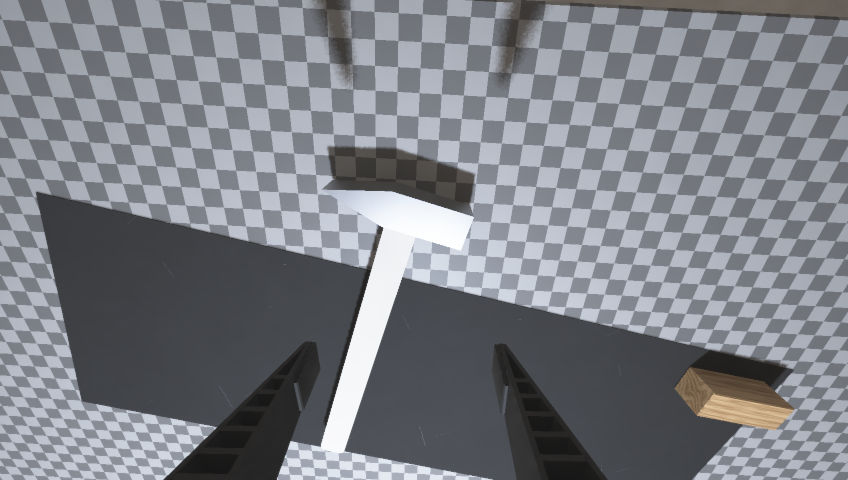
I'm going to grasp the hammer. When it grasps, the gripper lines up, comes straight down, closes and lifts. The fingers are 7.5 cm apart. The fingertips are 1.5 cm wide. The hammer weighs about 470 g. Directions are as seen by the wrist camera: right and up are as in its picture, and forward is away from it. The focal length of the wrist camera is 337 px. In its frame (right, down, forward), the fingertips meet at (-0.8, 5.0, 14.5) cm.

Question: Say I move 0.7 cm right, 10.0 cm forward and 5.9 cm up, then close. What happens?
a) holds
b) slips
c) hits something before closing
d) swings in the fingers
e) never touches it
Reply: a

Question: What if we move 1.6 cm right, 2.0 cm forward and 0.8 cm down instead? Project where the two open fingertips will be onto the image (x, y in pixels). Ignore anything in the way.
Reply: (363, 357) and (516, 359)

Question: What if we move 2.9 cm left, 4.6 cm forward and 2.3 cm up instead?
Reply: (293, 287) and (425, 288)
